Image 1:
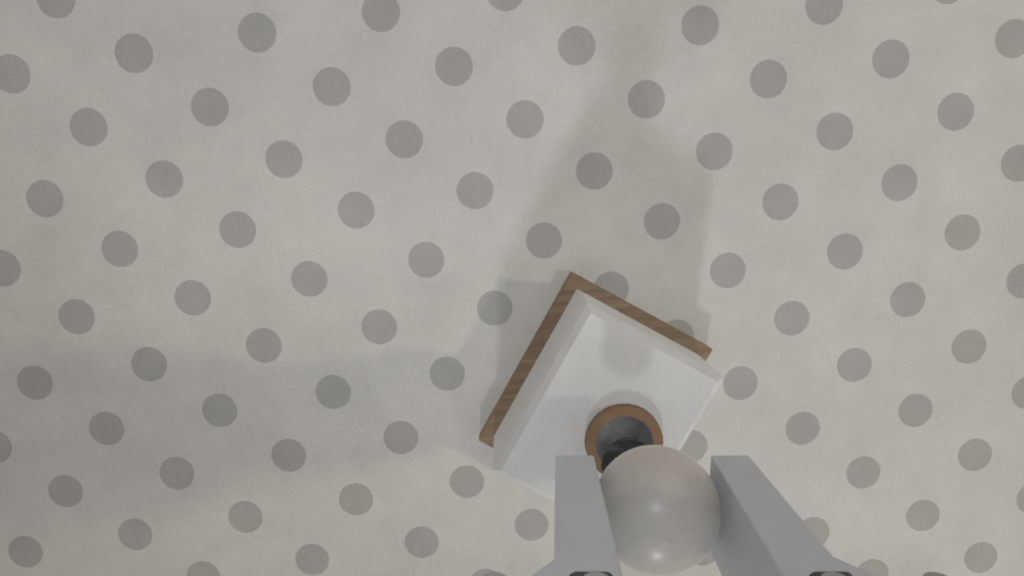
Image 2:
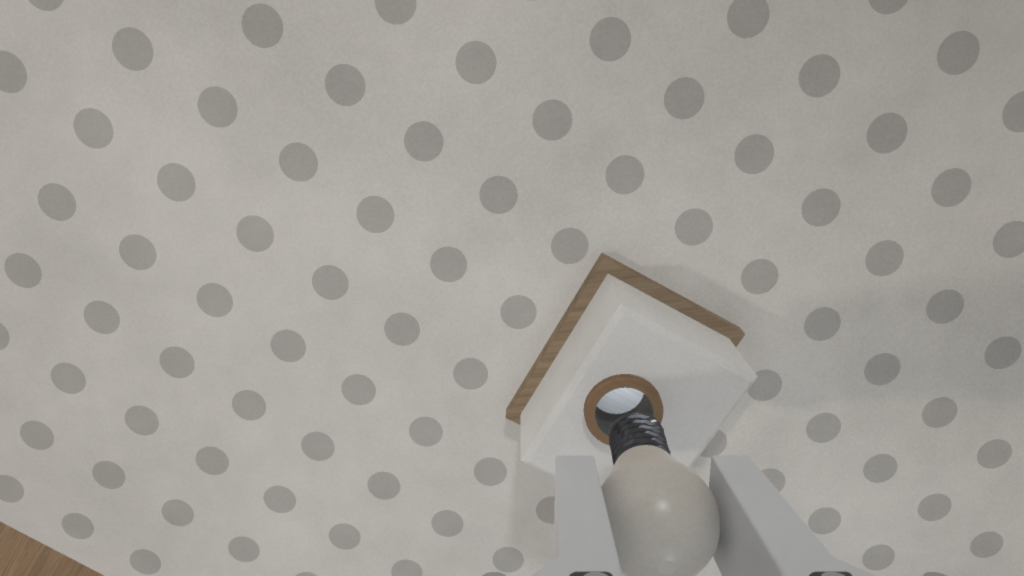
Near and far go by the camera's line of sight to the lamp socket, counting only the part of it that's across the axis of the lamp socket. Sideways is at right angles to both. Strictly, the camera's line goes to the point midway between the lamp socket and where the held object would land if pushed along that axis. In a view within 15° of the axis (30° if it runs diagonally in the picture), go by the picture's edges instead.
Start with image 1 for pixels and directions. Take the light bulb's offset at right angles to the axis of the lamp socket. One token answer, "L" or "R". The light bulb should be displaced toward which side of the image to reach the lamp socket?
R
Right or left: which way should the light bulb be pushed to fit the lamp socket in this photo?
It should be pushed to the right.
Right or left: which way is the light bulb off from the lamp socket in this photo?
It's off to the left.
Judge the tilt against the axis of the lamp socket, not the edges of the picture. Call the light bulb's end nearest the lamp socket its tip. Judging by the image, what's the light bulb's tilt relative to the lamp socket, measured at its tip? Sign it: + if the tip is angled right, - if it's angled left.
-3.0°
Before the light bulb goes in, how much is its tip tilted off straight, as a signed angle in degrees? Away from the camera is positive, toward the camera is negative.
+4.5°
